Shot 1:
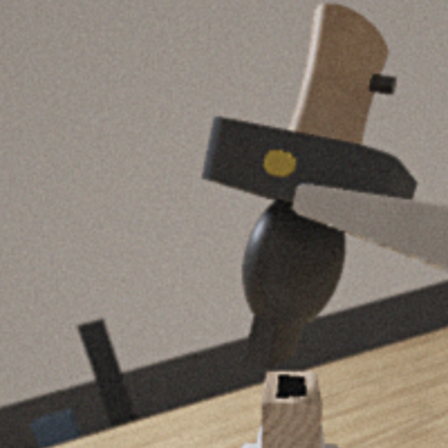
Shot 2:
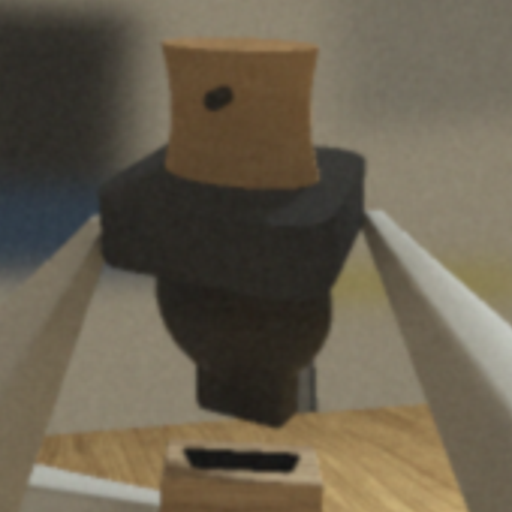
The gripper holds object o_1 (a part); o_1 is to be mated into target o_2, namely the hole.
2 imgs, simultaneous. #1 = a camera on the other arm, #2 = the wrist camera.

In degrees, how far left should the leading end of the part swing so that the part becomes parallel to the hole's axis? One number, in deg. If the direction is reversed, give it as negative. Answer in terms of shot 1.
-13.6
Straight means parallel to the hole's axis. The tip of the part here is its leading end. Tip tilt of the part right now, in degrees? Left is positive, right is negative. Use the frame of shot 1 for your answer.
+13.6°
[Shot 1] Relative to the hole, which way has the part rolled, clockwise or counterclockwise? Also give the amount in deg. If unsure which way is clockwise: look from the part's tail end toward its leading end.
Clockwise, 21.7 degrees
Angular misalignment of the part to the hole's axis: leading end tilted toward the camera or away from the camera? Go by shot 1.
Away
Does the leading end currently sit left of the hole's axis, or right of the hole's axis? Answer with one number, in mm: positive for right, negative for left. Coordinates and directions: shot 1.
-5.2
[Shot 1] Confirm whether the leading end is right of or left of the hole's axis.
Left
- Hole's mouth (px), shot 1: (291, 385)
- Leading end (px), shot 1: (271, 357)
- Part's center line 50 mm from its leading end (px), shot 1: (322, 158)
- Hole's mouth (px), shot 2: (241, 460)
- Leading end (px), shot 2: (242, 409)
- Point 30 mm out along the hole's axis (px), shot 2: (250, 304)
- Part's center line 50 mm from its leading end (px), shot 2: (239, 177)
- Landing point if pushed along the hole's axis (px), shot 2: (240, 446)
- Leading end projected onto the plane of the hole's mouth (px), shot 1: (271, 385)
